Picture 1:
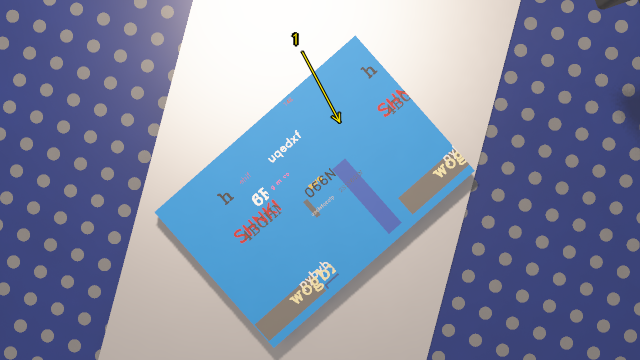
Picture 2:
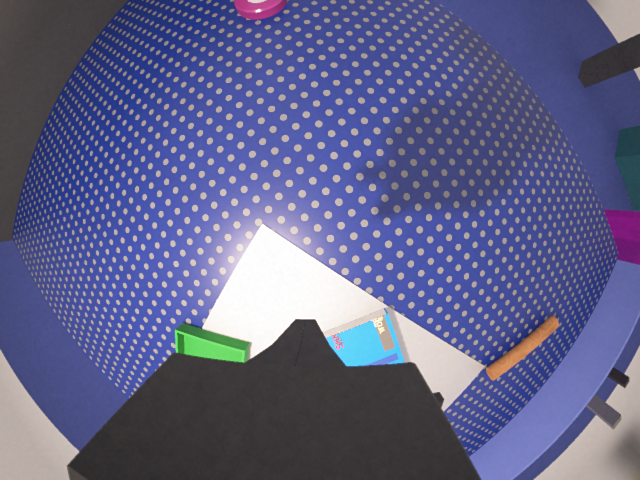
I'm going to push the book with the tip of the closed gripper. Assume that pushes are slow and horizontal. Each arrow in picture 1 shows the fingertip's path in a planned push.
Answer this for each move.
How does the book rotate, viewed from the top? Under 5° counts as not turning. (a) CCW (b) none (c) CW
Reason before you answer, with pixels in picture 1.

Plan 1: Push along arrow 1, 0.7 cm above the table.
Center of mass: [314, 191]
Path: [302, 52] to [339, 121]
Looking along the push, its line passes 4.3 cm left of the center of mass.
Pushing on the left turns it clockwise.
Answer: c
